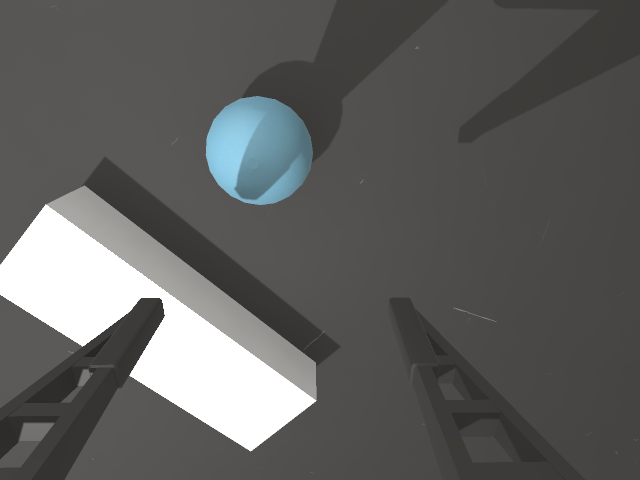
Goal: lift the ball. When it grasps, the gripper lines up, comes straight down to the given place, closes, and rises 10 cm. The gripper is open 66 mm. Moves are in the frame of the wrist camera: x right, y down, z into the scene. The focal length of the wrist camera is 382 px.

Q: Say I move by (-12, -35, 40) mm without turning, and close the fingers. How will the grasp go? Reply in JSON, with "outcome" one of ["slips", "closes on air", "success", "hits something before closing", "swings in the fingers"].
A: {"outcome": "slips"}

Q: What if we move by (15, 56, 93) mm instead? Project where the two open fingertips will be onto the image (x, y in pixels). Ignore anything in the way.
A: (262, 381) and (385, 380)

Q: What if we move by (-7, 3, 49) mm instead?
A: (193, 294) and (349, 294)
